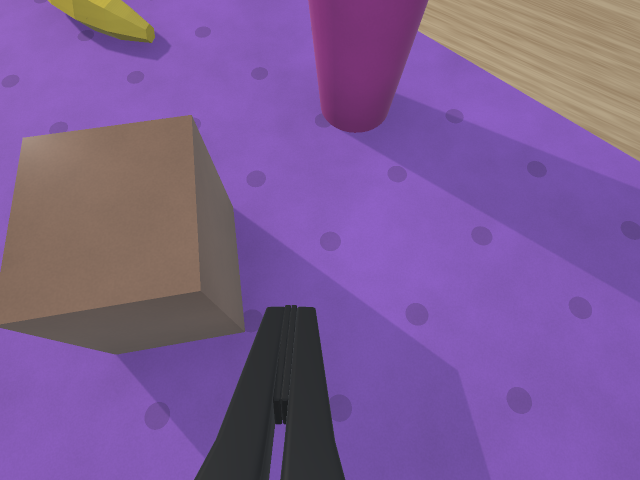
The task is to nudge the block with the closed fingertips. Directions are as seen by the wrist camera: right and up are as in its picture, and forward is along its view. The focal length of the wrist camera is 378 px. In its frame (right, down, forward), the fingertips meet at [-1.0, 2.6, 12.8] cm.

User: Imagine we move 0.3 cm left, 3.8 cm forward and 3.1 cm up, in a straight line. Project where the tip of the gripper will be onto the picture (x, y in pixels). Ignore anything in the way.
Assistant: [292, 228]

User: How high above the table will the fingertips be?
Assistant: 3.1 cm

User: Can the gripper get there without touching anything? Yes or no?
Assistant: Yes

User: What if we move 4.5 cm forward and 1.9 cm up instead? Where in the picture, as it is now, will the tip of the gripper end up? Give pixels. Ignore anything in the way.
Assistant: [299, 254]

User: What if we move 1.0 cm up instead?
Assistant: [291, 285]

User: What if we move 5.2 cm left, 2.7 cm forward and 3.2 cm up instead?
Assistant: [168, 224]

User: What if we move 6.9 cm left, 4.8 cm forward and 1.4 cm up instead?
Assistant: [150, 265]

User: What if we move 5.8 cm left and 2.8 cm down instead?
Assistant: [121, 397]

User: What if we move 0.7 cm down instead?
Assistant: [291, 336]

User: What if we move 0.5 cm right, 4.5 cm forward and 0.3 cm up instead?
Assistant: [310, 290]
